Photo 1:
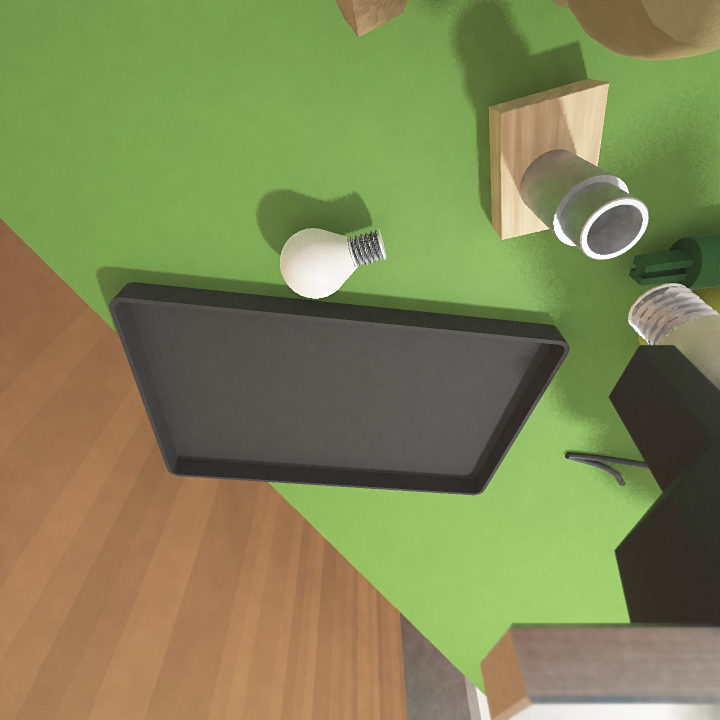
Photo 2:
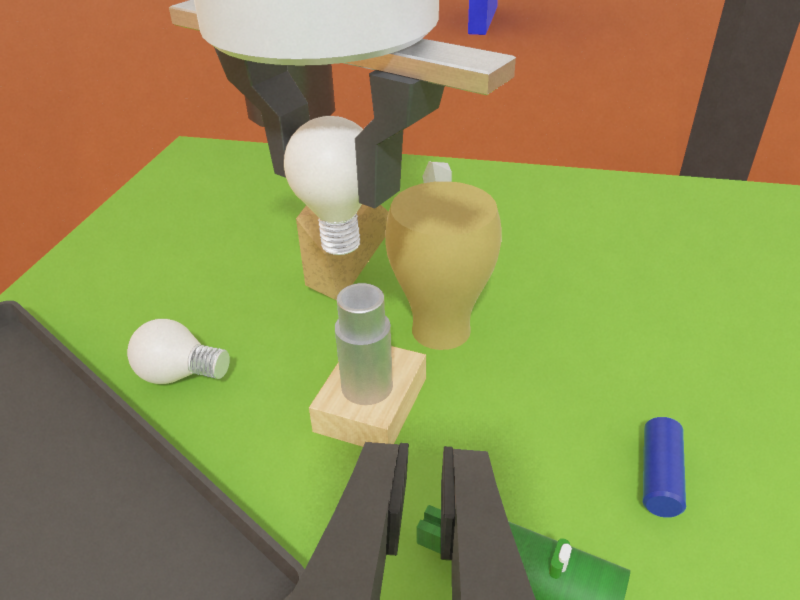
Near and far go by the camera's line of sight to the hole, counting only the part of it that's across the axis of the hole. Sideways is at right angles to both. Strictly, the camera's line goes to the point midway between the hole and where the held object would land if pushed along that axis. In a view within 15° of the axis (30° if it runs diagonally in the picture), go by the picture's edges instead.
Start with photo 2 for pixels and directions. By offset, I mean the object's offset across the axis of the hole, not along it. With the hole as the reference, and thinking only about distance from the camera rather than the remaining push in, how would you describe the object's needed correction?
Further from the camera

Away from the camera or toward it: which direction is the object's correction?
Away from the camera.

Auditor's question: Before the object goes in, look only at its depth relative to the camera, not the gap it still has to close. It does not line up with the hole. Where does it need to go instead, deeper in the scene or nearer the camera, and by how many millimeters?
Deeper in the scene, 5.3 mm

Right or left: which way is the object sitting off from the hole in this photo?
left

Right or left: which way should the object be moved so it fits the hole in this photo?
right

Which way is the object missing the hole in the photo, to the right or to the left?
It's missing it to the left.
